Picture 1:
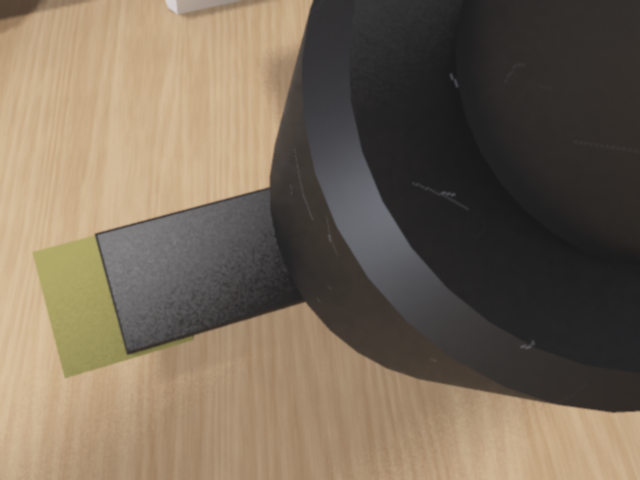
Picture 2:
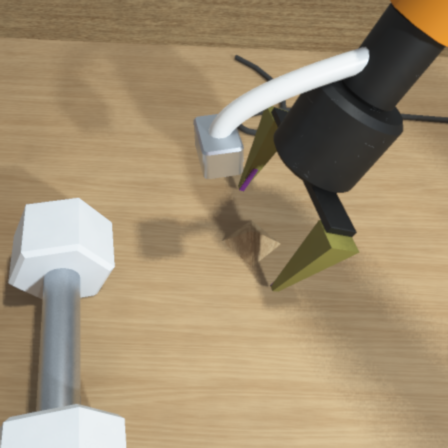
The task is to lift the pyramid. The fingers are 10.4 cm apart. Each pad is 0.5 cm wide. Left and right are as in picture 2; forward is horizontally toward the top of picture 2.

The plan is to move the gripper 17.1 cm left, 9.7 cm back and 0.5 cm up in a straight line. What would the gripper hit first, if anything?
The dumbbell
